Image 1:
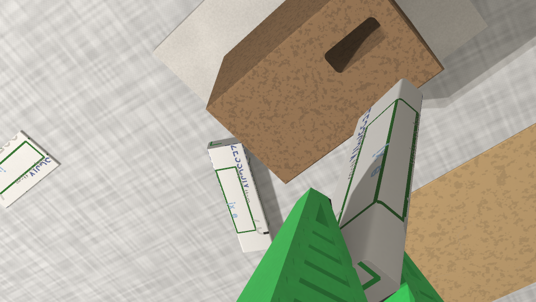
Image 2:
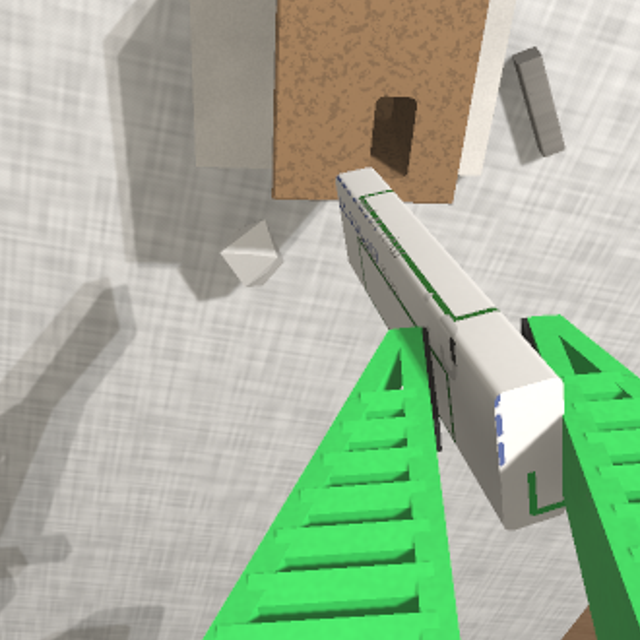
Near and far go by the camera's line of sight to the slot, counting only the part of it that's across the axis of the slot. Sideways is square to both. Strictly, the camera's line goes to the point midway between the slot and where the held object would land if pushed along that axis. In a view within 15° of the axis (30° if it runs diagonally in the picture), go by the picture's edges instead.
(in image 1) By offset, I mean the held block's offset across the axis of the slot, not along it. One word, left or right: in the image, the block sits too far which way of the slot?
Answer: right

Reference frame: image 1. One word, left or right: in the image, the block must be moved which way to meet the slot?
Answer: left

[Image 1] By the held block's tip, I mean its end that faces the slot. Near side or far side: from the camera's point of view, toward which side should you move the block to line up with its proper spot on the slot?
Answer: Near side

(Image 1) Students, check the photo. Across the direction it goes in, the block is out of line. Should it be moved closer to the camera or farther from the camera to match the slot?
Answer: Closer

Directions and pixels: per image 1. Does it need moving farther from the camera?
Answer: No.

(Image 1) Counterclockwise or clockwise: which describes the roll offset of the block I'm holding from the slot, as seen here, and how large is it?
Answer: Counterclockwise, 11°.

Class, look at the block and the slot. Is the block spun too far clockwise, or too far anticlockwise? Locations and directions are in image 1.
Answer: anticlockwise

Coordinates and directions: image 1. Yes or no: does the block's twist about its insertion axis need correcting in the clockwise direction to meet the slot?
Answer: Yes

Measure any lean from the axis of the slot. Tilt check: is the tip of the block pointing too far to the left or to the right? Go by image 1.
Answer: right

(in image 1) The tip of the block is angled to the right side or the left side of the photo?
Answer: It is angled to the right side.

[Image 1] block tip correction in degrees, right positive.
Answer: -14
